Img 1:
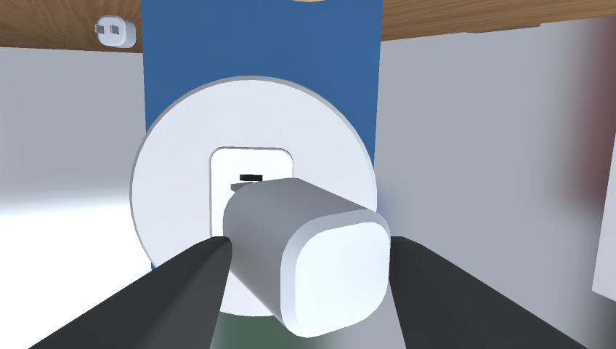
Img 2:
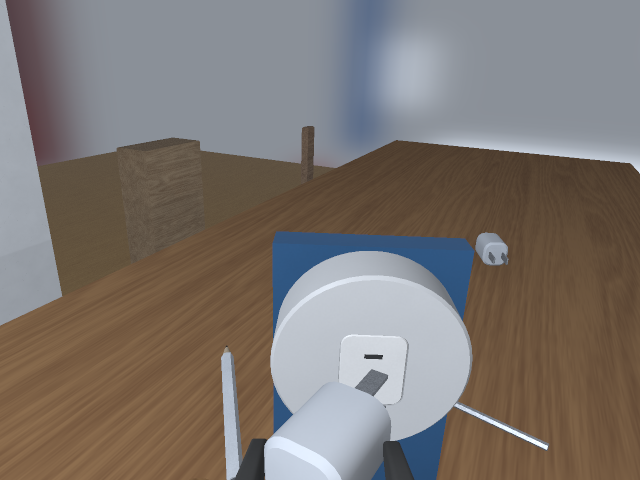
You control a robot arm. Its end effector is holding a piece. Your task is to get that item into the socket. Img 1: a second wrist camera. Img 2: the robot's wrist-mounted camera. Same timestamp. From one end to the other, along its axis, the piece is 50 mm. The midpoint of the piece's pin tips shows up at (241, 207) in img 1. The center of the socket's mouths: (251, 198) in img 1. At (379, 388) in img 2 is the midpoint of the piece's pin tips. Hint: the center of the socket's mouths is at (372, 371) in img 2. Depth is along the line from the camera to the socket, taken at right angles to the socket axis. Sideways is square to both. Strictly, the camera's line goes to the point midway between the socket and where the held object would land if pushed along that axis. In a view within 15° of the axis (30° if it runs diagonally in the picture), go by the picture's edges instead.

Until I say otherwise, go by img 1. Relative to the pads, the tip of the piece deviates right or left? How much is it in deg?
31 degrees left
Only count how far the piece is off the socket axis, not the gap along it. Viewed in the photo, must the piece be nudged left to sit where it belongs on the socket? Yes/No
No
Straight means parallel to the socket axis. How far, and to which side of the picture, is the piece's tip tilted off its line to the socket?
28° to the left
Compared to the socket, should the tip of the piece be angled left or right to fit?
Right.
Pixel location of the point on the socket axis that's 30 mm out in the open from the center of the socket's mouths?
(236, 229)
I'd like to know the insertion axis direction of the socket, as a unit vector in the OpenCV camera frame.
[0.00, -0.20, 0.98]
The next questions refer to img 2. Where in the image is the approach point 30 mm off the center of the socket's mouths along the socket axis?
(380, 432)
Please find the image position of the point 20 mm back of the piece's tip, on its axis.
(351, 422)
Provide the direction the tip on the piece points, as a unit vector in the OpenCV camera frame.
[0.53, -0.26, 0.81]
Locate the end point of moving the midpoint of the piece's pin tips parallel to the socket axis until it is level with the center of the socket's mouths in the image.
(376, 371)
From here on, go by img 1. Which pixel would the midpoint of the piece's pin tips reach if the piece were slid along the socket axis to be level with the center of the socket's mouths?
(245, 198)
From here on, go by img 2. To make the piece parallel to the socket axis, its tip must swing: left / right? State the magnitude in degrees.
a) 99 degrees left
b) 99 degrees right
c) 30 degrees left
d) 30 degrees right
c
